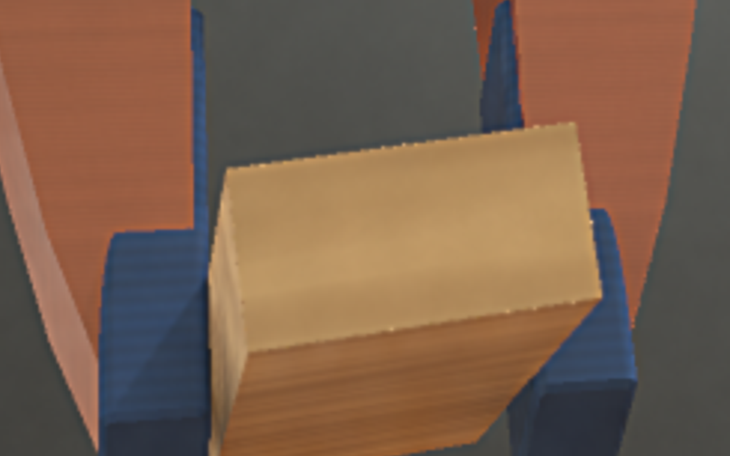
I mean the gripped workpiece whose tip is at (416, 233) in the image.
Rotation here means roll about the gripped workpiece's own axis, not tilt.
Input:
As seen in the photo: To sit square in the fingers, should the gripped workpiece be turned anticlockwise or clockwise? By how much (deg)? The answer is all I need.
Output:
Clockwise, 5.6 degrees
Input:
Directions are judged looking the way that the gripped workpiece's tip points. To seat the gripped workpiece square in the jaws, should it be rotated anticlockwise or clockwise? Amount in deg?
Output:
Anticlockwise, 5.6 degrees
